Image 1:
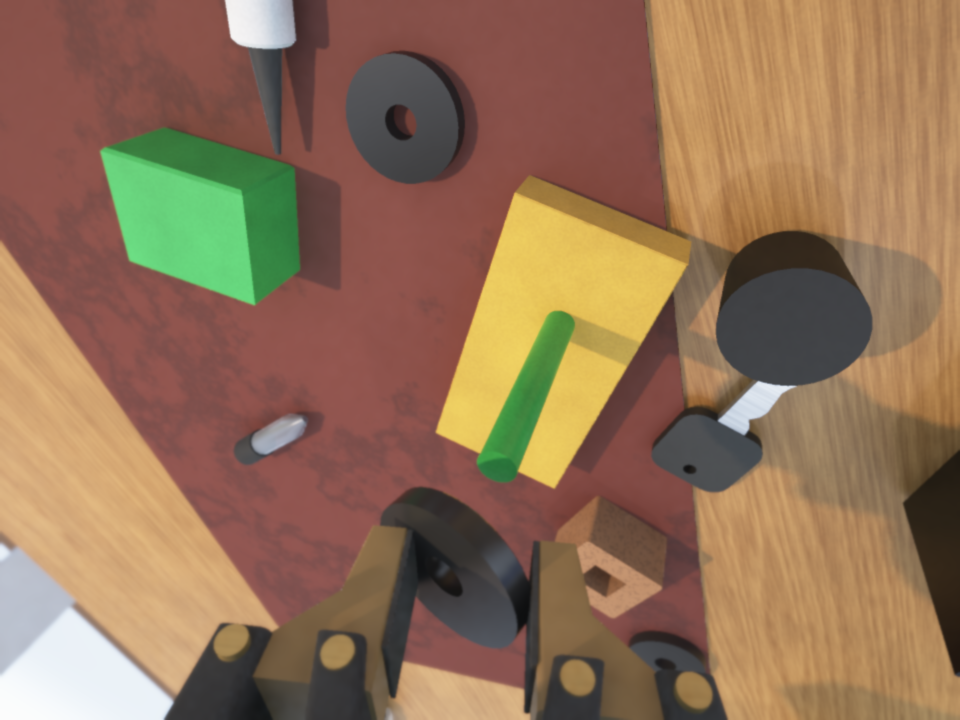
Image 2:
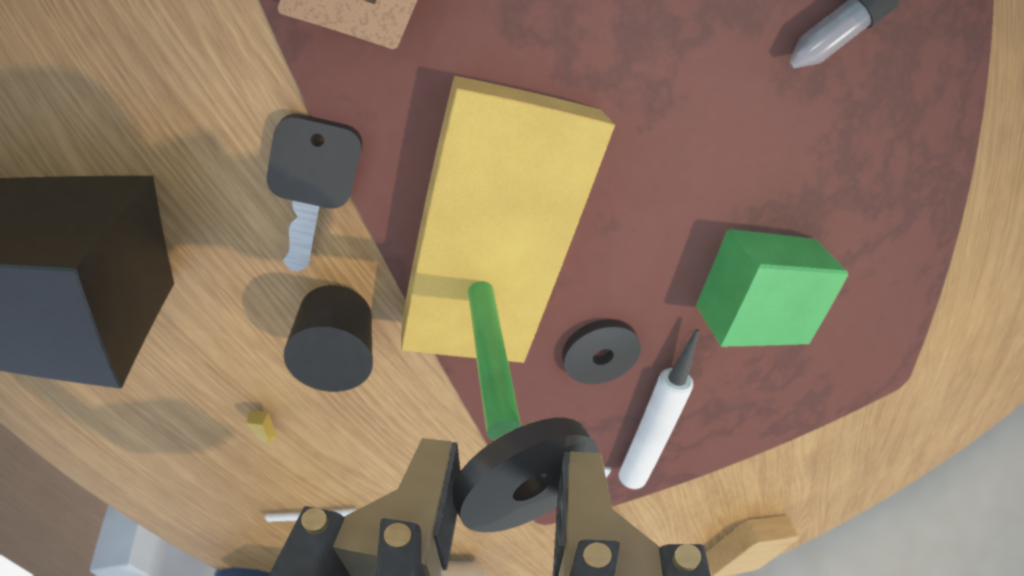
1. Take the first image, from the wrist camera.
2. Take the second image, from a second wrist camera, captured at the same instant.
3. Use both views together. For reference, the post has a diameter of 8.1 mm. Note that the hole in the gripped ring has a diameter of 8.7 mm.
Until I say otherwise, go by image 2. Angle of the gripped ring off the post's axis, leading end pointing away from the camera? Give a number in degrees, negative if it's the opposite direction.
-2.7
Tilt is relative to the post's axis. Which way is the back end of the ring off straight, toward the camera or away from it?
Away from the camera, by 2.7°.
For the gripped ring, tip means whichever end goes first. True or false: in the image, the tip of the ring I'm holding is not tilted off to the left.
False
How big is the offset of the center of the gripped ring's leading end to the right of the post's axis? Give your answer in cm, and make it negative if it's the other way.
0.20
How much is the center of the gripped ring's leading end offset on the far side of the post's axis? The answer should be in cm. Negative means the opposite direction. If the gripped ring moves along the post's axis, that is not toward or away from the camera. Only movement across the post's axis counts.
-0.74
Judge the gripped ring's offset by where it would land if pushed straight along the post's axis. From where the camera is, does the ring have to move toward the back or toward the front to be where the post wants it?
back
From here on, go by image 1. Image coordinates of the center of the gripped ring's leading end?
[461, 557]
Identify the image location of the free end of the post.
[496, 467]
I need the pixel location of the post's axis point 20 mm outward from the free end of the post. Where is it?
[459, 552]
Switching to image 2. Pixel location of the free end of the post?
[504, 431]
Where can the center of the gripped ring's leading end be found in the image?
[520, 469]
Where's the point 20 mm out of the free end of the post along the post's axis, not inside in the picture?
[517, 504]
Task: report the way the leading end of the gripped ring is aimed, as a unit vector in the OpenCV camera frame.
[-0.45, -0.56, 0.70]
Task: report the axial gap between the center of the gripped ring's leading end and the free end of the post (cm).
1.60 cm
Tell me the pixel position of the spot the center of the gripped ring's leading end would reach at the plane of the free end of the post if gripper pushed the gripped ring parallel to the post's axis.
[509, 410]
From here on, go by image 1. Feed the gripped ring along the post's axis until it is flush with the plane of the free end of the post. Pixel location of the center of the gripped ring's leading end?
[489, 491]
